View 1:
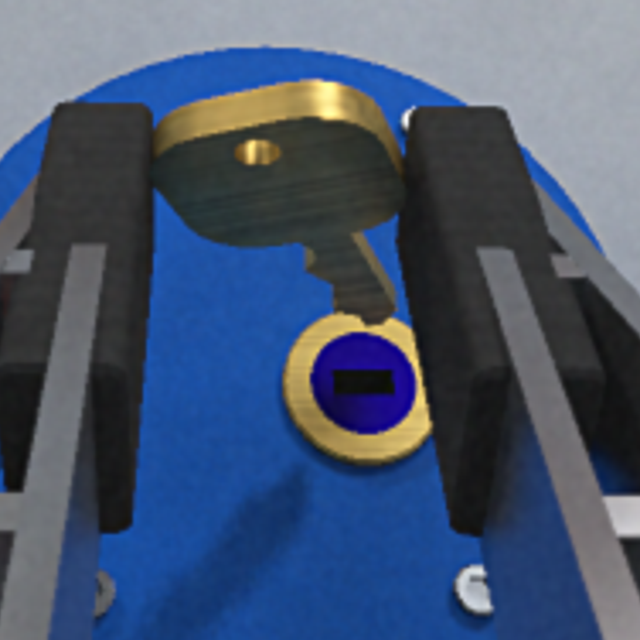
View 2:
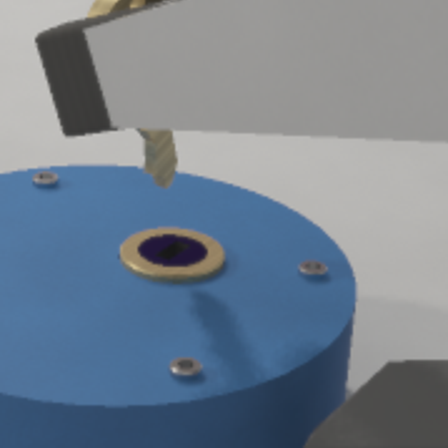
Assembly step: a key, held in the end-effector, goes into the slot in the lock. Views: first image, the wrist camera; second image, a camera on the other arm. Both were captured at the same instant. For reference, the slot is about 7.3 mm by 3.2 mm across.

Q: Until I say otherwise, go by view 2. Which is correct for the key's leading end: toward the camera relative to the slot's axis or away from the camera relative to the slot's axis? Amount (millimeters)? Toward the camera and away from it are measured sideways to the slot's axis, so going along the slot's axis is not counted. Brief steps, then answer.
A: View 2: tip at (163, 183), slot at (172, 250)
View 1: tip at (373, 314), slot at (363, 382)
Let g be the gap along the axis, d the offset away from view 2's camera, and s the offset to the right in view 2
s ≈ -2.2 mm
In view 2 it looks 11.8 mm out along the axis: 0.89 g + 0.46 d = 11.8
In view 1 it looks -0.8 mm across the axis (right is positive): 0.64 d + 0.77 s = -0.8
Solving: g = 12.5 mm, d = 1.4 mm
So: away, 1.4 mm

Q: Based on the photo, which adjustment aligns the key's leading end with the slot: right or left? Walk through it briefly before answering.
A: Tip at (163, 183), slot at (172, 250)
Gap along the axis ≈ 12.6 mm
Pushed straight in, it lands at (160, 246)
Its miss has a component of 12.1 px left
Scale that way ≈ 5.51 px/mm
Offset = 12.1 / 5.51 = 2.2 mm
So: right

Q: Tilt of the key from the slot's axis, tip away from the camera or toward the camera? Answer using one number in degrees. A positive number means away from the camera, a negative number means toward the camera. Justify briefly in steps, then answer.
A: If it were straight, the key would be seen about 65° from end-on
It's seen about 47° from end-on
Its rear end leans 65 - 47 = 18° toward the camera, so its tip points away from the camera
So: +18

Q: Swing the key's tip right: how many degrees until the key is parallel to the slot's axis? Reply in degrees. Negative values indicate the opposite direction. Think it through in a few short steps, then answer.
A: Tip at (163, 183)
10 mm back along its center line: (155, 141)
If it were straight, that would be at (166, 131)
The difference has a component of 10.1 px left
At about 5.73 px/mm, that's 10.1 / 5.73 = 1.8 mm
Its rear end leans asin(1.8 / 10) = 10° that way, so its tip points right
So: -10

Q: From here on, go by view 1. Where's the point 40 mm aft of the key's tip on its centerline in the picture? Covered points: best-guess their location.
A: (256, 133)

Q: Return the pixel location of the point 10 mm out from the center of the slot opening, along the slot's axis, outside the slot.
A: (372, 346)

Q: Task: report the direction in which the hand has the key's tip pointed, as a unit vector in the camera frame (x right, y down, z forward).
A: [0.34, 0.56, 0.76]

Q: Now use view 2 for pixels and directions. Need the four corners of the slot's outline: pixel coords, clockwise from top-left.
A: (154, 255), (176, 240), (190, 245), (168, 260)

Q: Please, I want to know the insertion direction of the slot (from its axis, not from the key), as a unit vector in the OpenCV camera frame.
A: [-0.05, 0.91, 0.42]

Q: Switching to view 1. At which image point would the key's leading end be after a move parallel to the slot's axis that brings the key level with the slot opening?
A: (362, 361)
